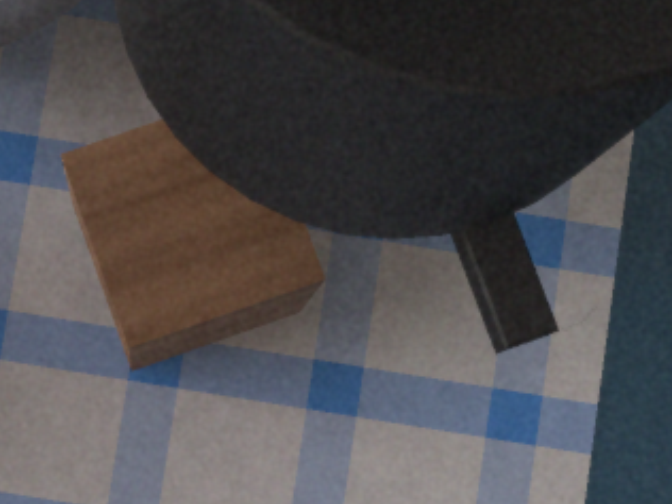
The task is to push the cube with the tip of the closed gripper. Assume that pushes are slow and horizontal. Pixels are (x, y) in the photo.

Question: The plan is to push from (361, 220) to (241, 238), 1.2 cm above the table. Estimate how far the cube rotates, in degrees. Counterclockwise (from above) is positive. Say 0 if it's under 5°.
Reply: 0
